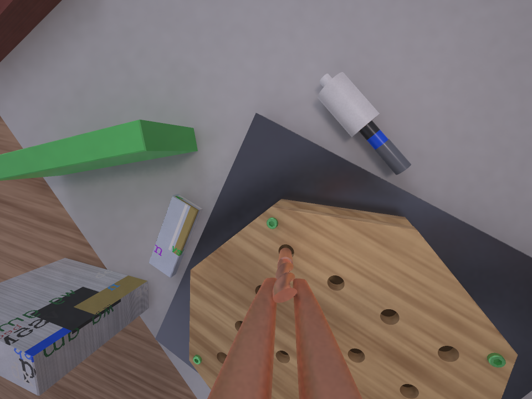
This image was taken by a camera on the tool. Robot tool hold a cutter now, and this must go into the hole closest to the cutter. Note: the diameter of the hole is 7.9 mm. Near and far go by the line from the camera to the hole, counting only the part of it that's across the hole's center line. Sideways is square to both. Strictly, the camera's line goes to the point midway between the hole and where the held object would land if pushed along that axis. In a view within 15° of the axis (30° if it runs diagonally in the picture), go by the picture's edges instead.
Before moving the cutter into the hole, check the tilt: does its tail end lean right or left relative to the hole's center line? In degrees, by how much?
4° right
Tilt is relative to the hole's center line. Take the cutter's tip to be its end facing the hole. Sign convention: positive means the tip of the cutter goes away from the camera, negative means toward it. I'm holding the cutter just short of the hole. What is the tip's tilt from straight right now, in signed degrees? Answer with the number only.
19
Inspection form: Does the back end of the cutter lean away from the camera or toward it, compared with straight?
The back end leans 19° toward the camera.
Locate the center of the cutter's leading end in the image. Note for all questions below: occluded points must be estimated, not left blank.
[285, 253]
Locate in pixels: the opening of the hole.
[286, 251]
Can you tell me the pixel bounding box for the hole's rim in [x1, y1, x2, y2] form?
[278, 244, 294, 259]
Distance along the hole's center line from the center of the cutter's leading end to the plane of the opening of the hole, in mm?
0.9 mm
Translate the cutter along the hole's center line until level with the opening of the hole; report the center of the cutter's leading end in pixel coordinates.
[286, 252]
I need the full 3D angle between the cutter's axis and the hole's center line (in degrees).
20
